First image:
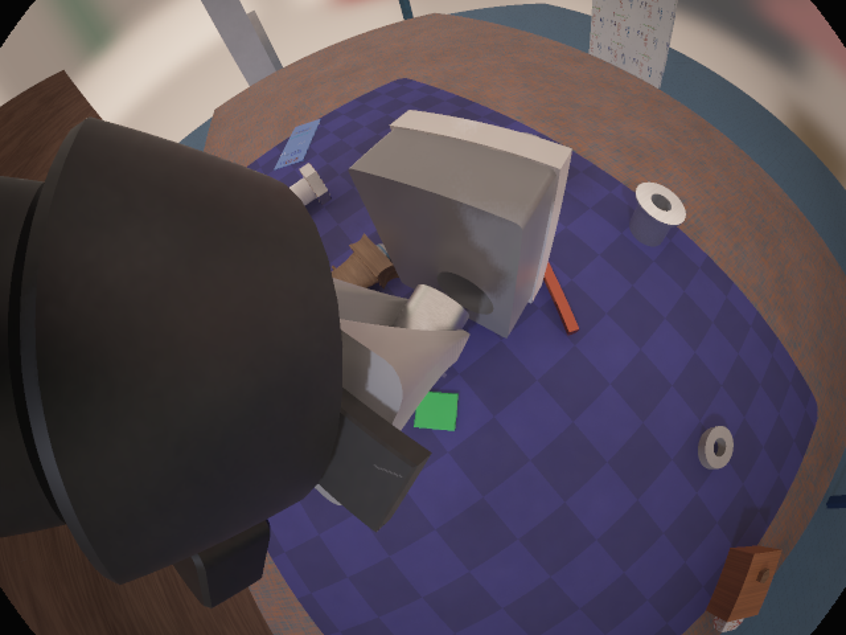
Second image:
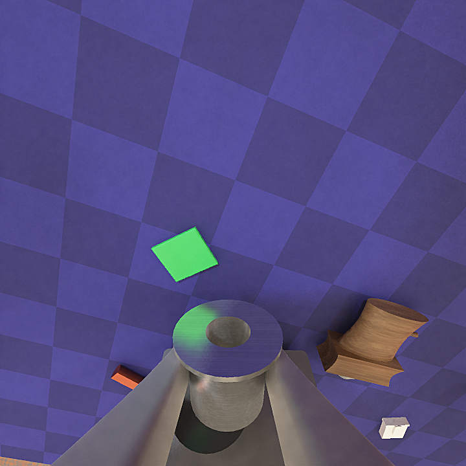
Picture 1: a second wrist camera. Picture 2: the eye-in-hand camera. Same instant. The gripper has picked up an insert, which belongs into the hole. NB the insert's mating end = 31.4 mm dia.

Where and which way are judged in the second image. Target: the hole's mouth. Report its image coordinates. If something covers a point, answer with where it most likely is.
[209, 406]
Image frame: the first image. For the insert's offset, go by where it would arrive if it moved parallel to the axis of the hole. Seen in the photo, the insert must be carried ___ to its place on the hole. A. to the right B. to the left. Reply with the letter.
A
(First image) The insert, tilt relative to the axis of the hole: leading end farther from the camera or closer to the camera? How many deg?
Closer, 7°
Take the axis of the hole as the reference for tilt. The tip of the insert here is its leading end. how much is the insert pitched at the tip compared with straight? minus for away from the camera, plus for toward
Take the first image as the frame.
+7°
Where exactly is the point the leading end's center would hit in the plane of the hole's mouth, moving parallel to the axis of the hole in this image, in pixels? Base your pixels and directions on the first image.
[452, 288]
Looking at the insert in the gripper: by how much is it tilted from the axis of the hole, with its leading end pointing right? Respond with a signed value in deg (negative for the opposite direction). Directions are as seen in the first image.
-3
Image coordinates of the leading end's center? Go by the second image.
[227, 393]
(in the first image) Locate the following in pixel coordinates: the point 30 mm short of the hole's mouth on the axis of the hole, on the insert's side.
[432, 341]
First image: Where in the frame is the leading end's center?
[443, 301]
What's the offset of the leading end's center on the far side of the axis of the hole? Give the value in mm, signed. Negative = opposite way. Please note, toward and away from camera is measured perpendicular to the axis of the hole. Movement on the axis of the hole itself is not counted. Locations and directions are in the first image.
3.5
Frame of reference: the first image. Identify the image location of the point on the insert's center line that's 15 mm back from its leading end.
[428, 325]
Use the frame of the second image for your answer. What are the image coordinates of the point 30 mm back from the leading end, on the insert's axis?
[228, 337]
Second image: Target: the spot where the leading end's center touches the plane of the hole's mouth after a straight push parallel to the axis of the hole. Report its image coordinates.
[226, 405]
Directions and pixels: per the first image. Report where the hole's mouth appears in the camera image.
[464, 294]
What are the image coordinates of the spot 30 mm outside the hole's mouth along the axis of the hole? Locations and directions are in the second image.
[208, 362]
